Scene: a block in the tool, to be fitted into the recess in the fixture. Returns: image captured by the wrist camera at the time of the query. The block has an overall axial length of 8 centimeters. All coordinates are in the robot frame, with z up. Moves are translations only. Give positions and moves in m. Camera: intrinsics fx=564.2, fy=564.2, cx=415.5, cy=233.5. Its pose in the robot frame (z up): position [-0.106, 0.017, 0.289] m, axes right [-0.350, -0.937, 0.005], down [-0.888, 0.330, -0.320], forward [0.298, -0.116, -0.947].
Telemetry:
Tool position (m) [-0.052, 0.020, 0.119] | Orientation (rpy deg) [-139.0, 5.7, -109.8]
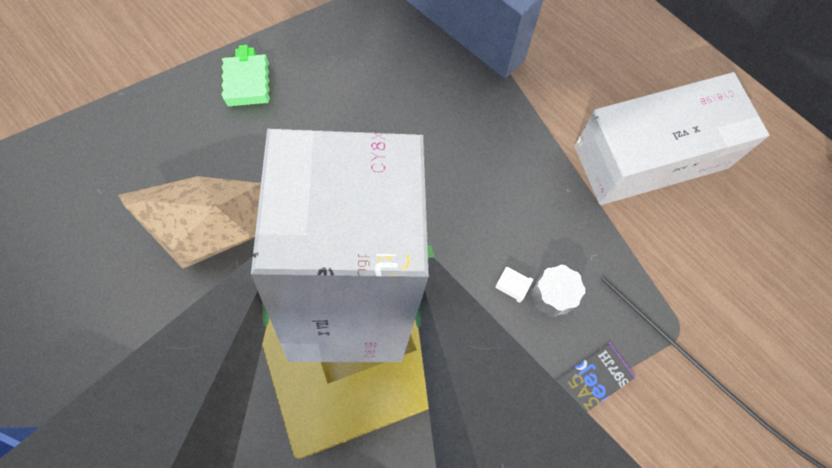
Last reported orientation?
[-139.0, 5.7, -109.8]
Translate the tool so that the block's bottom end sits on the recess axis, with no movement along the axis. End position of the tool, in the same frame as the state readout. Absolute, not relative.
[-0.046, 0.020, 0.119]
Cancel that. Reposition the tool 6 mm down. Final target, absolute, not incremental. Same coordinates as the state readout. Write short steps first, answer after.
Now at [-0.052, 0.020, 0.119]
Move by [0.000, 0.000, -0.006]
x: -0.052 + 0.000 = -0.052
y: 0.020 + 0.000 = 0.020
z: 0.119 - 0.006 = 0.113
Answer: [-0.052, 0.020, 0.113]
